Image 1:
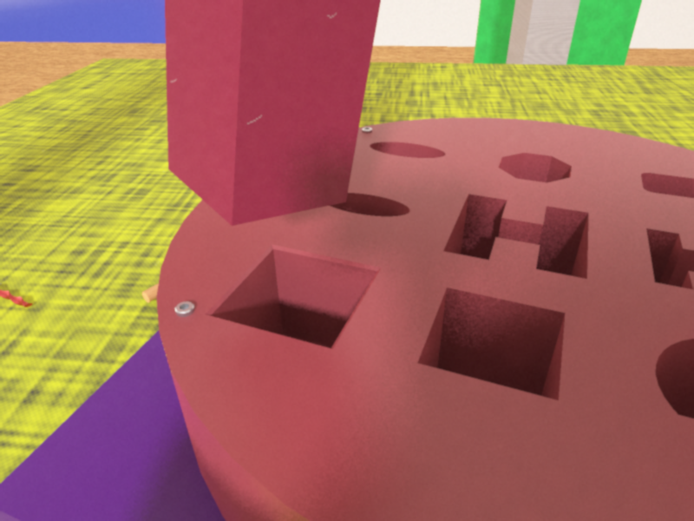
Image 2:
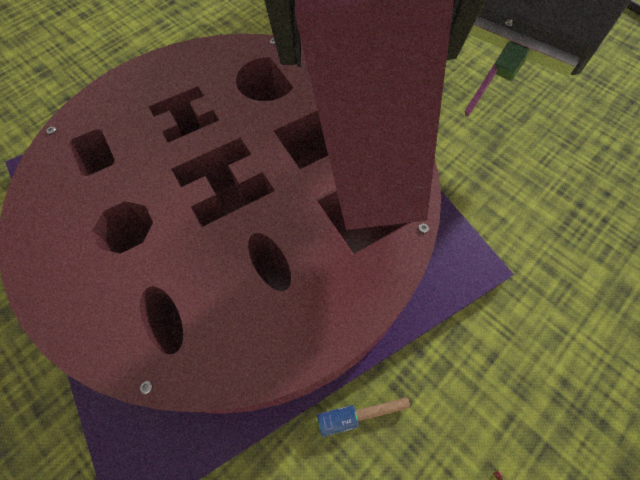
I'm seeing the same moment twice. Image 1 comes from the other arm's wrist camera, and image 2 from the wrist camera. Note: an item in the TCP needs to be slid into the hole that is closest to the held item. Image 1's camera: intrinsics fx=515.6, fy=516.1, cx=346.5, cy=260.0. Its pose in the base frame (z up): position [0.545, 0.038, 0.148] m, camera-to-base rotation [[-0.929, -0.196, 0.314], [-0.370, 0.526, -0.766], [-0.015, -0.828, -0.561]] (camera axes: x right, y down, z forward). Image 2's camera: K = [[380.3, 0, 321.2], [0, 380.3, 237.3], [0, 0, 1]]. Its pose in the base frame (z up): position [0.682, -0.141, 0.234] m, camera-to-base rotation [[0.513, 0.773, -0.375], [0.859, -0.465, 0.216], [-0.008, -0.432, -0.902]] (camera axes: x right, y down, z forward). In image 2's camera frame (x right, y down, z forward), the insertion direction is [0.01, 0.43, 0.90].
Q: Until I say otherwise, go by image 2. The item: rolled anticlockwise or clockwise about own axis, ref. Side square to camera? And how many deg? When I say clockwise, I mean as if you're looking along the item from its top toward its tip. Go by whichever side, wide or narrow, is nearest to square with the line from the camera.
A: anticlockwise, 3 degrees
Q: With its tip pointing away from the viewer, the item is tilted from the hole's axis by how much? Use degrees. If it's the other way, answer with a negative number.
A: -1
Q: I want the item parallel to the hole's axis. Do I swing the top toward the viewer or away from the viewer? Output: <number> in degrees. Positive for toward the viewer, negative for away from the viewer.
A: 1
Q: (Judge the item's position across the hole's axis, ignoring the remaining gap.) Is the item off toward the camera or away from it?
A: toward
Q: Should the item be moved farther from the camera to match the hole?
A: Yes
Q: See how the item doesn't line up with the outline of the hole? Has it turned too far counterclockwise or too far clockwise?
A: clockwise
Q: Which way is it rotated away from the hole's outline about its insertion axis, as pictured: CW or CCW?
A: CW
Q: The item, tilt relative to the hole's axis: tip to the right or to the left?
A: right
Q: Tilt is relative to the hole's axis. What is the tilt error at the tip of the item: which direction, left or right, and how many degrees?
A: Right, 10°
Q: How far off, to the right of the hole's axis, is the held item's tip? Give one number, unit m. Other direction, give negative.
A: 0.0067
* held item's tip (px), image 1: (257, 185)
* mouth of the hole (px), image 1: (298, 289)
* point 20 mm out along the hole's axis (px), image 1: (293, 232)
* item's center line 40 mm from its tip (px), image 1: (269, 26)
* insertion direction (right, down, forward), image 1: [0.01, 0.83, 0.56]
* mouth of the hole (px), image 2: (364, 209)
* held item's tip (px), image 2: (381, 192)
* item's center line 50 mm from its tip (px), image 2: (375, 107)
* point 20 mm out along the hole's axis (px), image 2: (367, 189)
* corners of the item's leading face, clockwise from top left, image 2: (341, 168), (414, 158), (427, 220), (346, 229)
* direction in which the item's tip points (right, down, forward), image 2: [0.17, 0.48, 0.86]
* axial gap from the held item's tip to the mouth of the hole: 0.0320 m
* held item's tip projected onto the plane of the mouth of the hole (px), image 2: (373, 225)
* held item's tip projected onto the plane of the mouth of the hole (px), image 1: (268, 280)
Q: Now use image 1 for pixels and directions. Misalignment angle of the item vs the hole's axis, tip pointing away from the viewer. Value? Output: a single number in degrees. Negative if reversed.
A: -1
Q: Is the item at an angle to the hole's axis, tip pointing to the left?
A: yes
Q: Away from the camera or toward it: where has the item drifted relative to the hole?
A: Away from it
